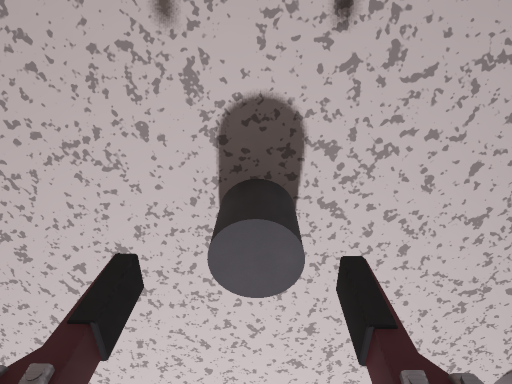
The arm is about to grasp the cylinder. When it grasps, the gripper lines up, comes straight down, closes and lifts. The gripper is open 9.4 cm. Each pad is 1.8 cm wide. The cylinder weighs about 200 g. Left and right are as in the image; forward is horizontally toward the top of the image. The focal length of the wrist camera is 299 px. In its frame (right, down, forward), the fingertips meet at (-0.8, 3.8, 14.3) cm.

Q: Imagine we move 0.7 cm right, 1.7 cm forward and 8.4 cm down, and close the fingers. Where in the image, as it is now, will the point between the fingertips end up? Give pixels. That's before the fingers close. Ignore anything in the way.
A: (256, 173)

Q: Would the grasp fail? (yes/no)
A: yes

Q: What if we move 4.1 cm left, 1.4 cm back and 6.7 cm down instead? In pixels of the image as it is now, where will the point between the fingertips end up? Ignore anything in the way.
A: (188, 223)

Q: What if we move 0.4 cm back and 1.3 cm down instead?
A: (241, 261)

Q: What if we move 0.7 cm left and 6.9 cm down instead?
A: (235, 204)

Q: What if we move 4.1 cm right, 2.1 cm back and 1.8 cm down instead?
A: (315, 281)

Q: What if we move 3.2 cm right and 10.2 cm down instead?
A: (288, 185)

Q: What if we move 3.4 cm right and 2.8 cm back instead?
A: (306, 315)

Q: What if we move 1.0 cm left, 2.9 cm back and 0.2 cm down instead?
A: (221, 313)

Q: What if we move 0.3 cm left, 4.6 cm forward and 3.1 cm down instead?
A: (235, 160)
